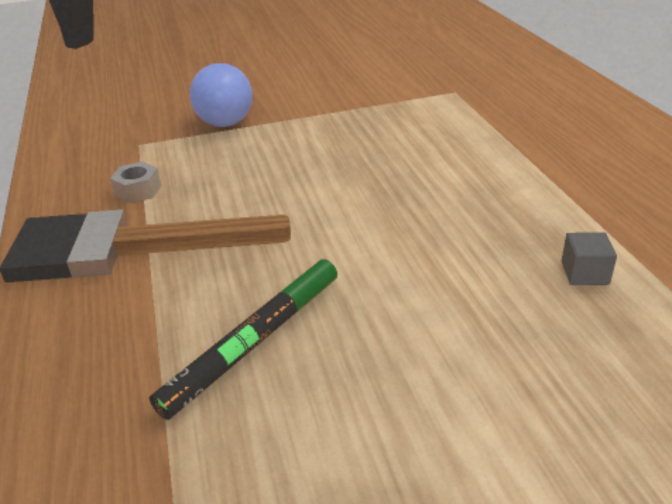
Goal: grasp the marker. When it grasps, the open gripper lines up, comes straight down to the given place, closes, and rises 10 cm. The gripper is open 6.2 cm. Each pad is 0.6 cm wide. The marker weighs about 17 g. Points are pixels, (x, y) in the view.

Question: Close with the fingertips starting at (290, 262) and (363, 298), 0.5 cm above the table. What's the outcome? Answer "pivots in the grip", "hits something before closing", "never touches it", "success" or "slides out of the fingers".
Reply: success
